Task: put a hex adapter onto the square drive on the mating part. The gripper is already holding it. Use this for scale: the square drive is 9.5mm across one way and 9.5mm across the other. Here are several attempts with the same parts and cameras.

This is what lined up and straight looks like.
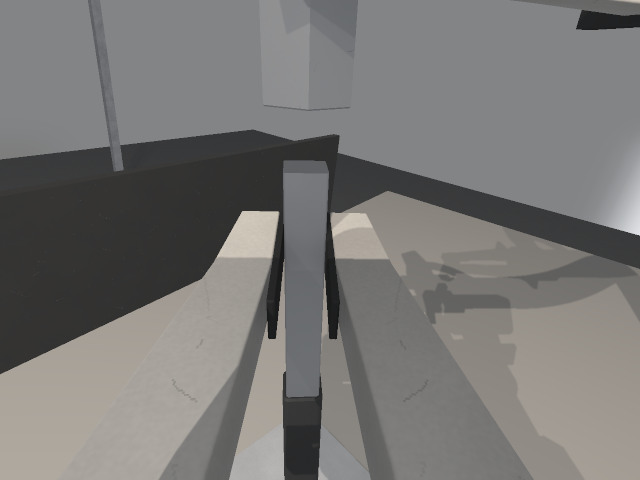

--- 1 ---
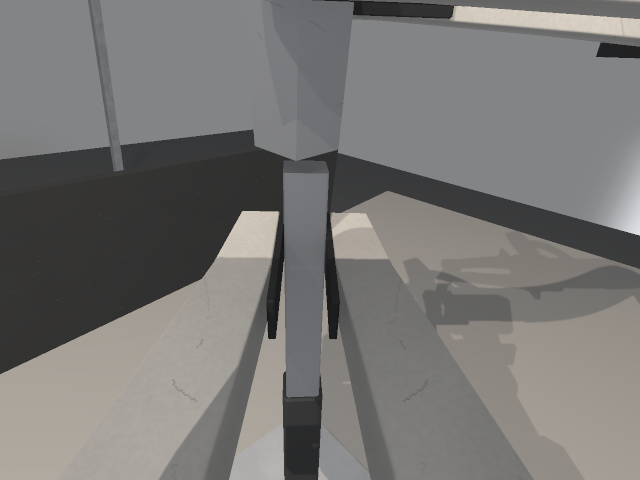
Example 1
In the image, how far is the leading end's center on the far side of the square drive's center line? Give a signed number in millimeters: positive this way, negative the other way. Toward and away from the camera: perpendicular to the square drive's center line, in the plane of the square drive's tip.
0.0
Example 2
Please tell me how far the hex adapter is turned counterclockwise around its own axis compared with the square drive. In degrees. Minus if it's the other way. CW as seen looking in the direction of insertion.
-2
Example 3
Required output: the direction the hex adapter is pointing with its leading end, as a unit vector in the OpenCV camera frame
[-0.06, 0.71, 0.71]

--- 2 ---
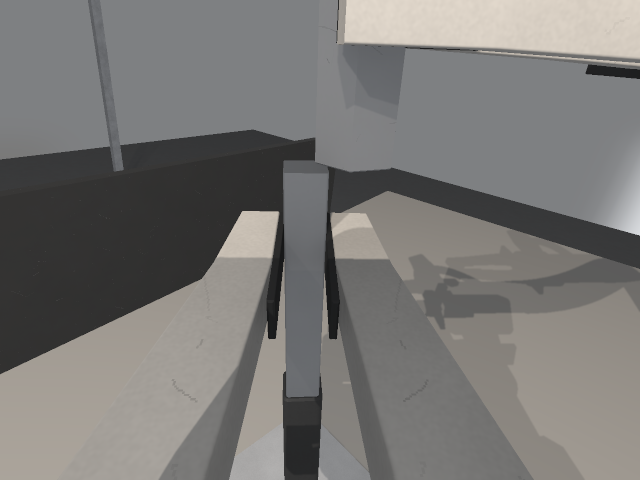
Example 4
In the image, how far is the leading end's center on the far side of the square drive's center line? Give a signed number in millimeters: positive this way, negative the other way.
5.8
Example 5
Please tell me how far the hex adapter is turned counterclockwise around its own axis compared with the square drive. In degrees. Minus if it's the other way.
-15
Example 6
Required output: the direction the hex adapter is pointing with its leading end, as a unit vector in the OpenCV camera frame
[-0.03, 0.89, 0.46]

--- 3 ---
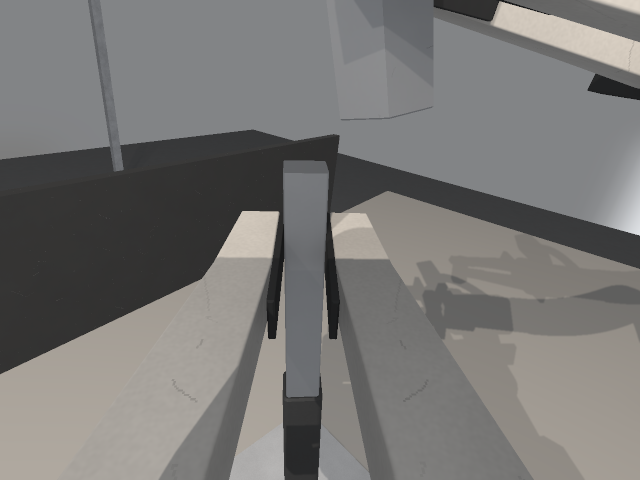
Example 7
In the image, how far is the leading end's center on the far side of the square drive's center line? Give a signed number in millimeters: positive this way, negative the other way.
-3.2
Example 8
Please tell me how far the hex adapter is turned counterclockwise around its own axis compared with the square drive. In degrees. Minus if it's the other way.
-8
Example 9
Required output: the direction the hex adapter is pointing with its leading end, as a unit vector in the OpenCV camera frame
[0.15, 0.87, 0.46]

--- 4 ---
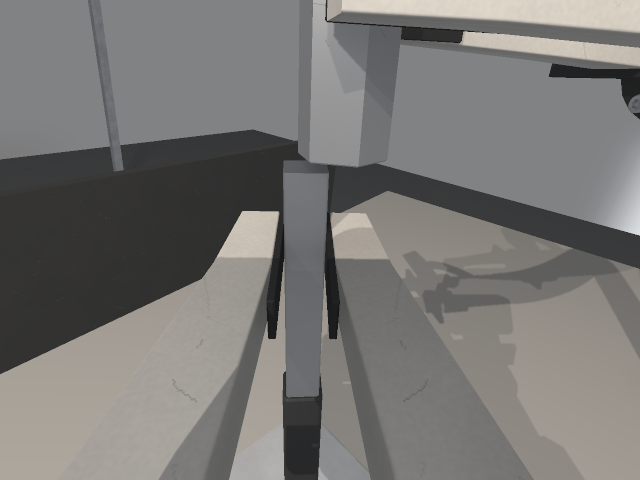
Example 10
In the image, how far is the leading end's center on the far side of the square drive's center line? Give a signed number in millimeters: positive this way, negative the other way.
-1.0
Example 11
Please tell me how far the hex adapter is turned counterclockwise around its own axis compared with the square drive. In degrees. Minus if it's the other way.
12
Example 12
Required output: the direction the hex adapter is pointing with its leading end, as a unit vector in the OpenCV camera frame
[-0.04, 0.91, 0.41]

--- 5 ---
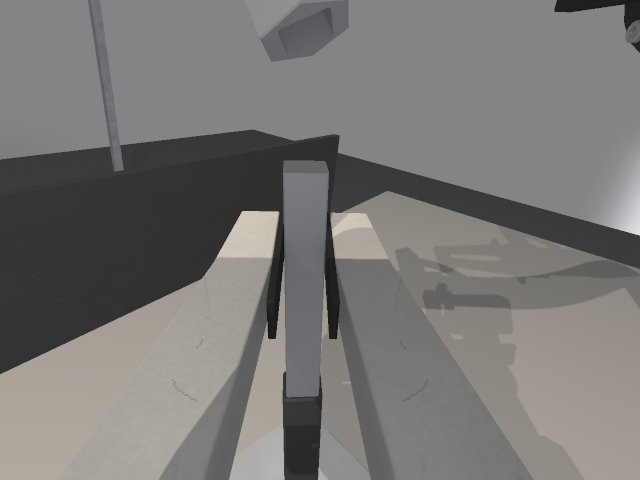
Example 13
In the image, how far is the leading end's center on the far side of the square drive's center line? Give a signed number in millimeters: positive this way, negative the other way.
-0.1
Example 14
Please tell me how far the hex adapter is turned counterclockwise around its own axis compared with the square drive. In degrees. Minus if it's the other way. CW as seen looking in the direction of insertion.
-4
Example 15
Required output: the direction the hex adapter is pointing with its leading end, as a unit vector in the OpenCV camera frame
[0.36, 0.93, 0.02]

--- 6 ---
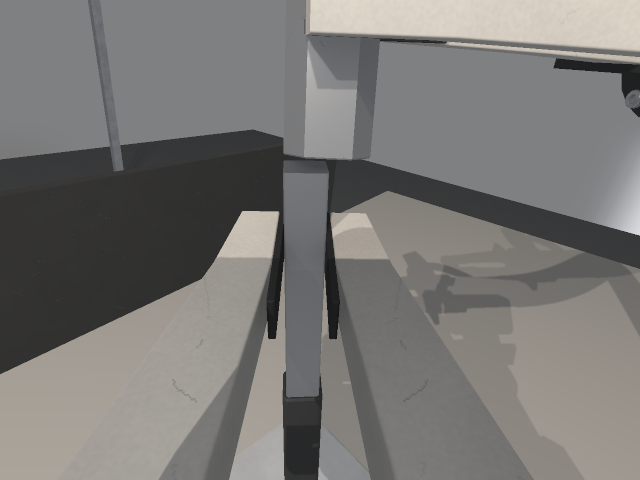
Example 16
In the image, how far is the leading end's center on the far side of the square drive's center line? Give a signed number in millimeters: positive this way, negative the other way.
2.4
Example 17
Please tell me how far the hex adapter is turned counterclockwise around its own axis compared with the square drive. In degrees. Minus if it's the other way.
26
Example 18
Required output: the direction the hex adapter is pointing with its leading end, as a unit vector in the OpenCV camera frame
[-0.05, 0.96, 0.29]

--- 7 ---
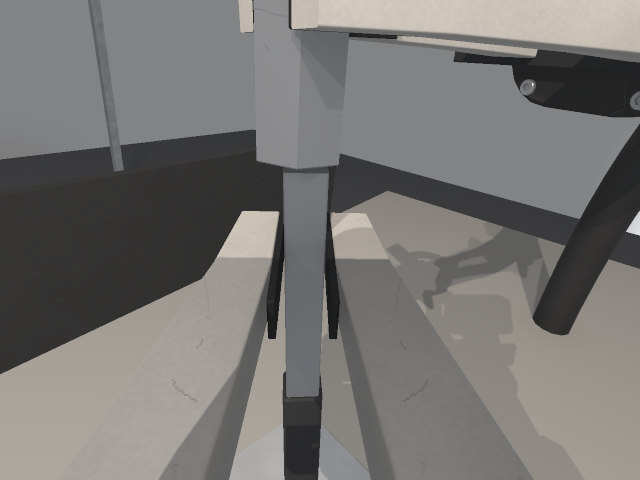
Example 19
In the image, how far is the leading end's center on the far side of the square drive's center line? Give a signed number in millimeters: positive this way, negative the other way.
-0.1
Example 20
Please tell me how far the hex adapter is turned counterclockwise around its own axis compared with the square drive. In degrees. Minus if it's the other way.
-3
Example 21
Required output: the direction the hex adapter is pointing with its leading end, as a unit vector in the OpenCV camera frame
[-0.06, 0.90, 0.44]
